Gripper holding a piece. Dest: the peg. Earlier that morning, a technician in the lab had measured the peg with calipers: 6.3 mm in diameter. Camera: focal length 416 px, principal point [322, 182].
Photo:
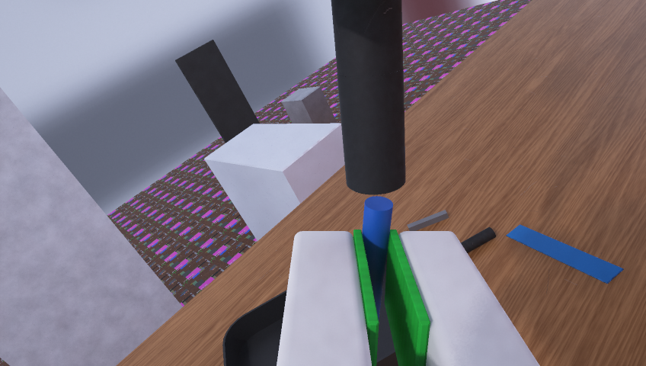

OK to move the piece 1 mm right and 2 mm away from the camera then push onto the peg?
No. Tilt the piece's tail end 8 degrees right and 3 degrees toward the camera, pivoting on its leading end. Then make that move, and push it straight on.
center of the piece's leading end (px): [375, 182]
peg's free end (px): [378, 203]
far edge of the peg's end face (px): [379, 196]
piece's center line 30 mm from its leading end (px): [367, 32]
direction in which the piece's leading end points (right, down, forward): [0.10, 0.90, 0.41]
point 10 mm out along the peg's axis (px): [383, 162]
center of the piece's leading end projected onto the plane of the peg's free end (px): [373, 207]
